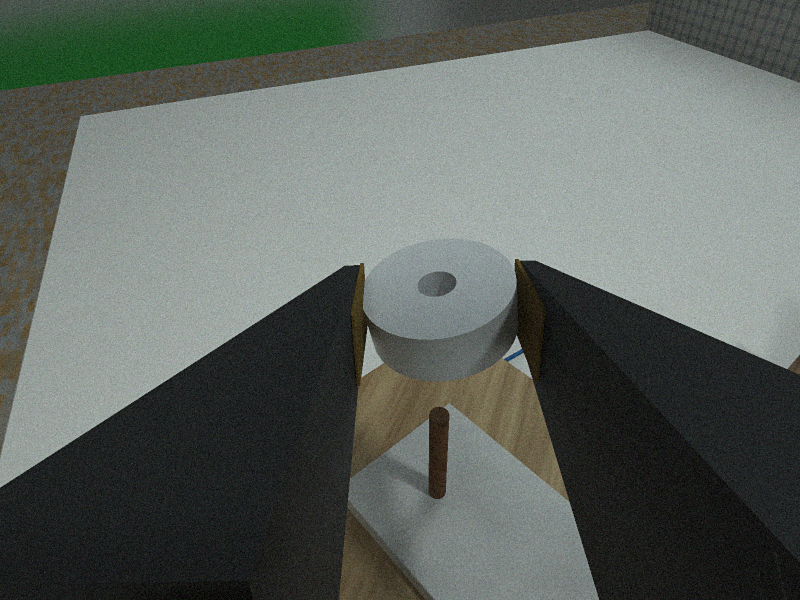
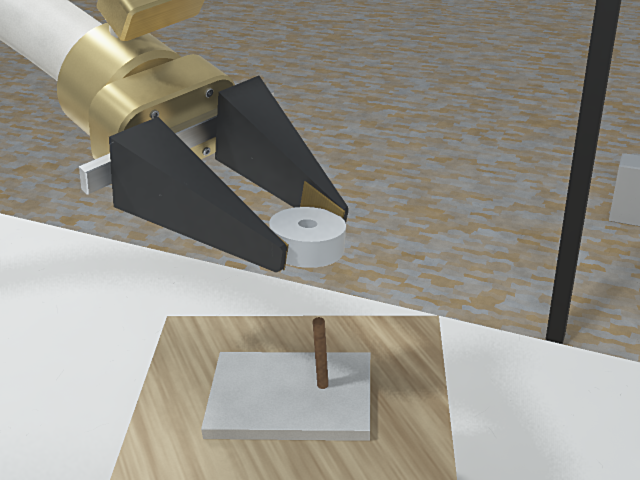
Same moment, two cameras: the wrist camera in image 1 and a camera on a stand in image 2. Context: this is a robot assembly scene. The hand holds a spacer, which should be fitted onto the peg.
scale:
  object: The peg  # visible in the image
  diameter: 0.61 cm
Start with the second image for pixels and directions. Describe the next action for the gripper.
Swing the spacer's rear end 6.1° left and 5.6° toward the camera, pivoting on its leading end. Shift the spacer 3.4 mm right and 3.4 mm toward the camera. Then guide it straight on.
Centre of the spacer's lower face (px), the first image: [444, 325]
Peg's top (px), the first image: [439, 414]
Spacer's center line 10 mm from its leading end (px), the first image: [438, 294]
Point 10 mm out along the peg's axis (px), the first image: [439, 393]
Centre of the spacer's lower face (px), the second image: [306, 249]
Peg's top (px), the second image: [318, 321]
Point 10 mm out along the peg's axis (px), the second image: [317, 305]
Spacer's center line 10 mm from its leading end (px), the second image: [307, 230]
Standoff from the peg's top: 41.3 mm
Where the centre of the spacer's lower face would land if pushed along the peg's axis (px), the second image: [311, 317]
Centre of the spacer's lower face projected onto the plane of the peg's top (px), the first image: [440, 428]
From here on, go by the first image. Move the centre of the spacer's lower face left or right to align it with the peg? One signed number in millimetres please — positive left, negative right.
0.6
